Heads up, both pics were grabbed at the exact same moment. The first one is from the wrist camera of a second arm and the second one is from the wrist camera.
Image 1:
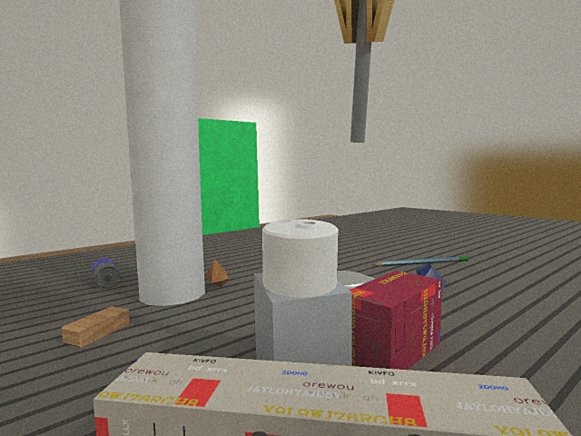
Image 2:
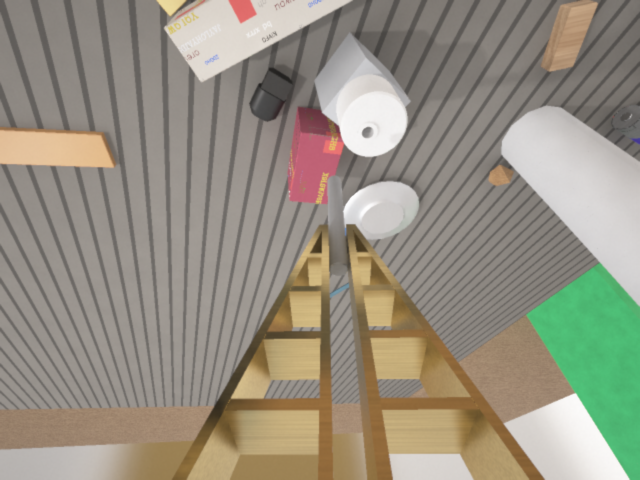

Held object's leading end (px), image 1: [357, 142]
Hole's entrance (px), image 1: [308, 222]
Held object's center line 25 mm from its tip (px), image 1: [360, 94]
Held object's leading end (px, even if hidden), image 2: [334, 181]
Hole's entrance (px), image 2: [367, 132]
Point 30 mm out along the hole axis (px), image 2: [375, 154]
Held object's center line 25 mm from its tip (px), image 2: [335, 205]
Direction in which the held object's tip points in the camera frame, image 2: [0.01, -0.65, 0.76]
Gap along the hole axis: 48 mm
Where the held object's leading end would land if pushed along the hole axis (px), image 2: [328, 142]
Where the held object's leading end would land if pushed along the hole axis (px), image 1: [354, 226]
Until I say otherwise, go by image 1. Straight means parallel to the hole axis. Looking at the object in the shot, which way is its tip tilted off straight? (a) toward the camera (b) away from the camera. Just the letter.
b
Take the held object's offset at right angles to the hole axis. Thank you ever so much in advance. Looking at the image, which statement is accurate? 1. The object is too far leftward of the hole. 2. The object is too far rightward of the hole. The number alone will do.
2
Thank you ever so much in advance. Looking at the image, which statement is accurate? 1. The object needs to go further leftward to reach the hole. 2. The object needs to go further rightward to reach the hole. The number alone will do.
1
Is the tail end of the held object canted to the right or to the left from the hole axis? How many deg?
1.3° right
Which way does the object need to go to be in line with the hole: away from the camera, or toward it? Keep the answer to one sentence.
It needs to go away from the camera.
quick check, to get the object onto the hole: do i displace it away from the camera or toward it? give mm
away from the camera, 6 mm
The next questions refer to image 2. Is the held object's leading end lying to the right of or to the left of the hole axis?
Left
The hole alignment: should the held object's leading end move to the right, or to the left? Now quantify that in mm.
27 mm right
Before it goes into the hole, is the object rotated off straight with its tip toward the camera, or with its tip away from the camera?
It's rotated with its tip away from the camera.
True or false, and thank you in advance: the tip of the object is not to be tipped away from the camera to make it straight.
True
